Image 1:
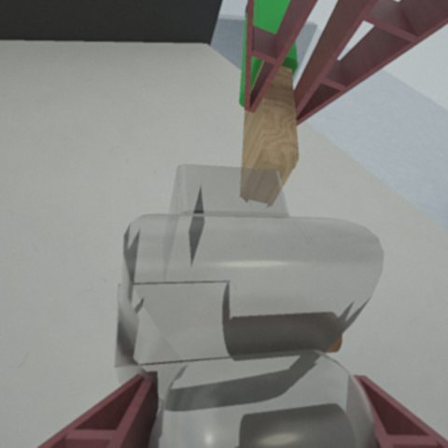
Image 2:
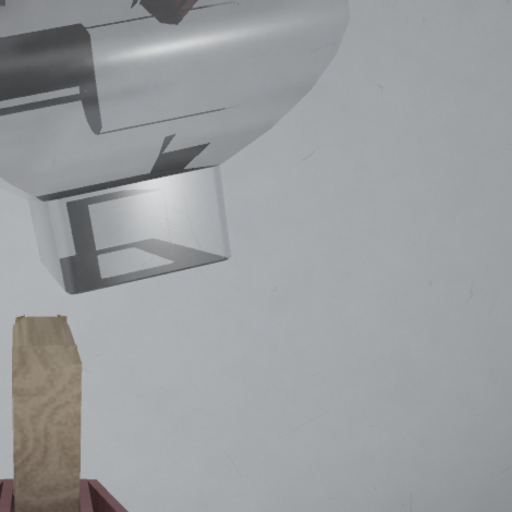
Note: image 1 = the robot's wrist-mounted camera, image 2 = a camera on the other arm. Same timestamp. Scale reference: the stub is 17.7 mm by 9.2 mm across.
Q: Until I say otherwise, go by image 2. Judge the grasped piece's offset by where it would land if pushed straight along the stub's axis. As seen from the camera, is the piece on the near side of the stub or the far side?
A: far

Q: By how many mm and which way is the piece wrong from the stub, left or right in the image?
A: 11 mm right

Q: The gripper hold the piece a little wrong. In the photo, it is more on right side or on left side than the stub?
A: Right side

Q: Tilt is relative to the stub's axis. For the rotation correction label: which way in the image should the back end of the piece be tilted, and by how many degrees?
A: Right, 11.4°

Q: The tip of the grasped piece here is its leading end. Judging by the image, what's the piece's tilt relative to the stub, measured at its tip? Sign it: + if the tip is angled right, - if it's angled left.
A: 11.4°
